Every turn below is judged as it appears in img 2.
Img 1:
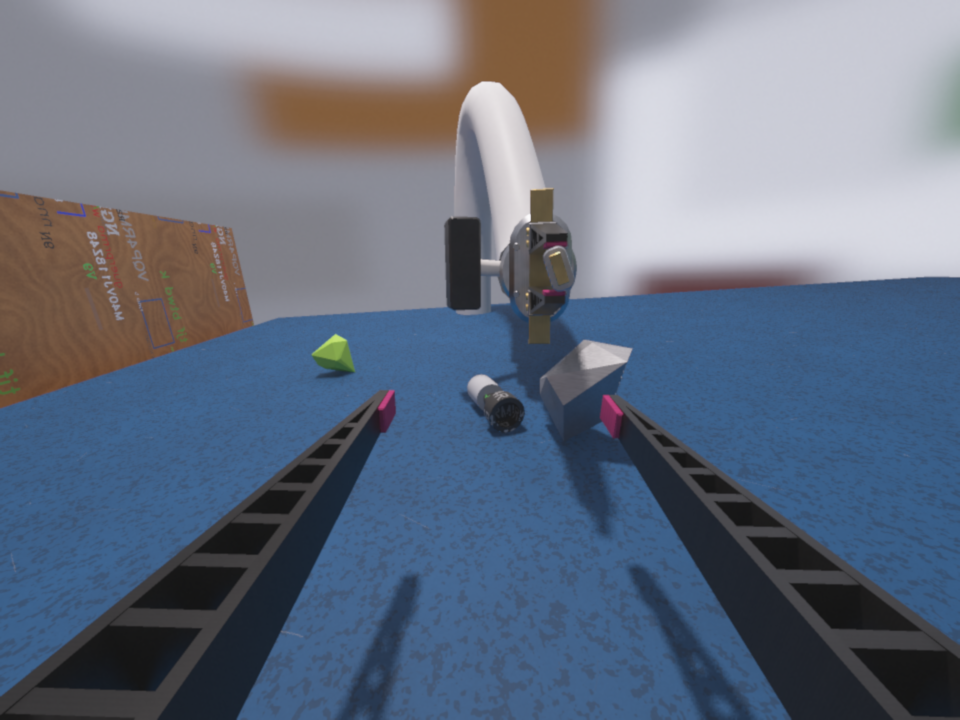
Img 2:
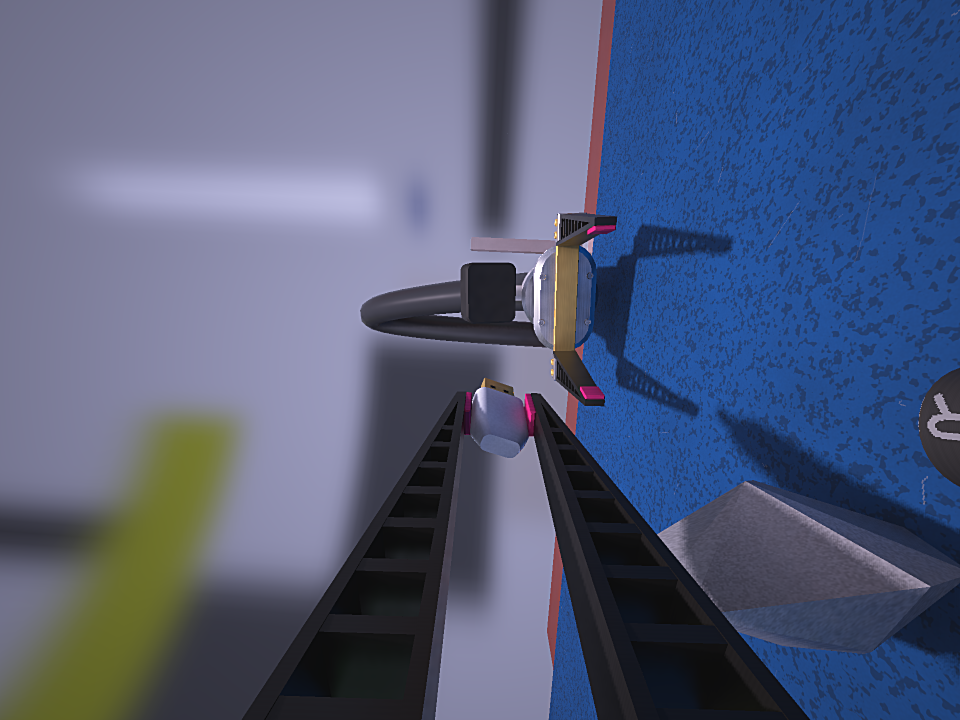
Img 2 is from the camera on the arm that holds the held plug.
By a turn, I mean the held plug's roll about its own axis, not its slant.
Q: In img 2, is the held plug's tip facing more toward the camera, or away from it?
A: away
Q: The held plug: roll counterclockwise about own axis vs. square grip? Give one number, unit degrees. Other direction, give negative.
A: -19
